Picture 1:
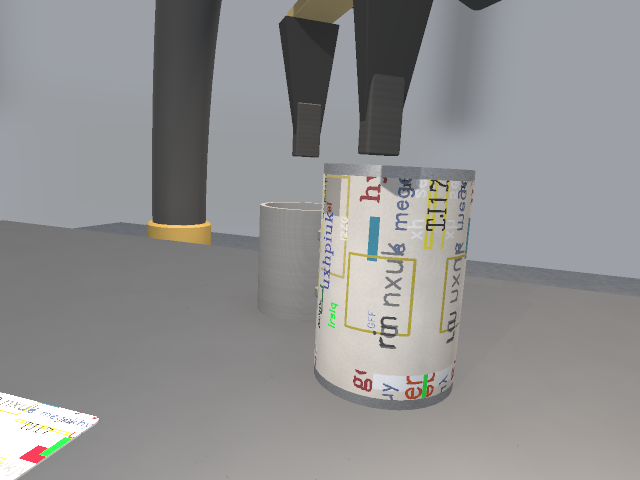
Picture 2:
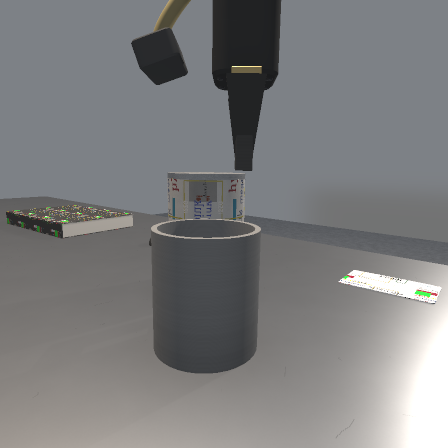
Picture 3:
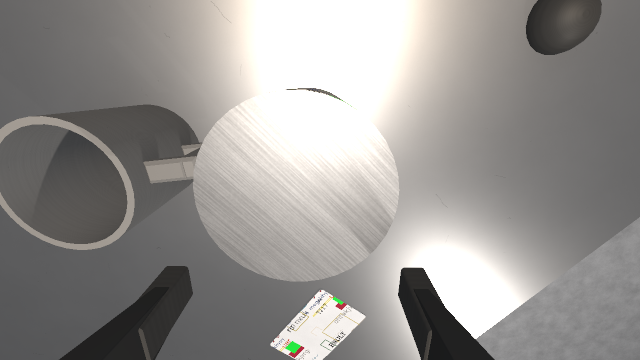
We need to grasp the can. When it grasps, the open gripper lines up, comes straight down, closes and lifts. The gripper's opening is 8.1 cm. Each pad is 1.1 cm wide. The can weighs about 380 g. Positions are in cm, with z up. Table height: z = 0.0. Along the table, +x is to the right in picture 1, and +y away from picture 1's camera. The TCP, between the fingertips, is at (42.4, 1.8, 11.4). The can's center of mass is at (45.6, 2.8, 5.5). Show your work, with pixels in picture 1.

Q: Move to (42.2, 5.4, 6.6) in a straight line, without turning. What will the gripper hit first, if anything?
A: Path of the gripper's tip: (334, 155) to (324, 240)
Height above the table: 11.4 cm to 6.6 cm
After 1.9 cm, a finger hits the can at (384, 165).
Answer: The can
